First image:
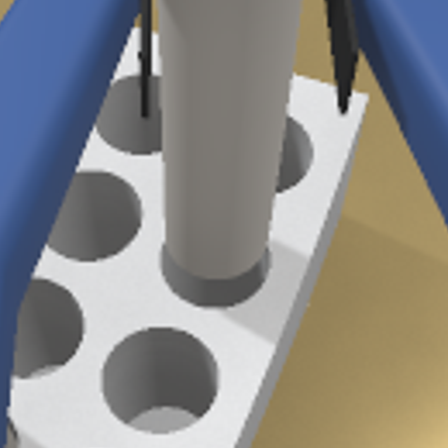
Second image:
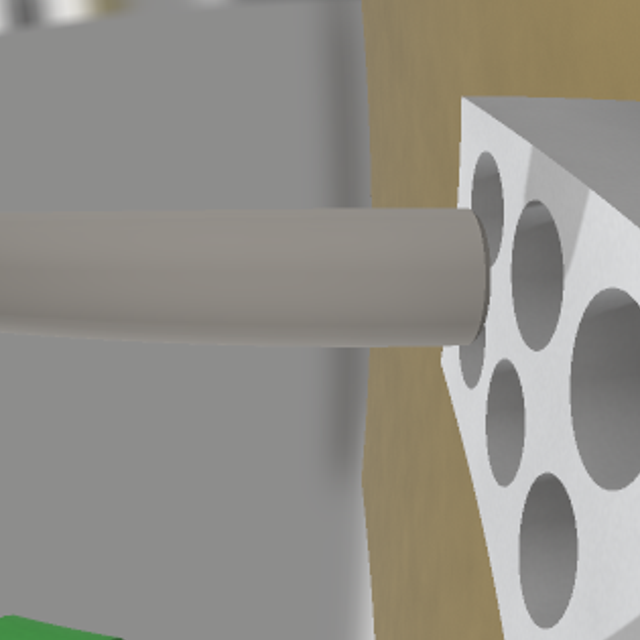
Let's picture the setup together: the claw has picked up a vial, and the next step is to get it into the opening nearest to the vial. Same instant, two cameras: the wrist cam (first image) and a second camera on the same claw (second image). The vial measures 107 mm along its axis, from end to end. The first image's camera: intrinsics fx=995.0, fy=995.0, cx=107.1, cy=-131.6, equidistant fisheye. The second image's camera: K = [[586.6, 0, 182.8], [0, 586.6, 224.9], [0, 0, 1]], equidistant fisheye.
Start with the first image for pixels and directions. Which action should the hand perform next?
It's lined up and straight, so push it straight in.
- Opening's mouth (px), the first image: (215, 259)
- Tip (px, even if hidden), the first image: (216, 236)
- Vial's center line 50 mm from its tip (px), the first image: (226, 64)
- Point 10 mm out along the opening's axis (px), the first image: (216, 234)
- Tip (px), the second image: (473, 276)
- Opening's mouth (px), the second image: (534, 275)
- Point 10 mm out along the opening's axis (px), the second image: (465, 277)
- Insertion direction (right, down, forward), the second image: [0.97, -0.02, -0.22]
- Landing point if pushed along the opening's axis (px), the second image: (533, 274)
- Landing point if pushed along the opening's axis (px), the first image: (215, 258)
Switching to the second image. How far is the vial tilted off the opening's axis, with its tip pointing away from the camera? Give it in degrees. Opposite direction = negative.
0.2
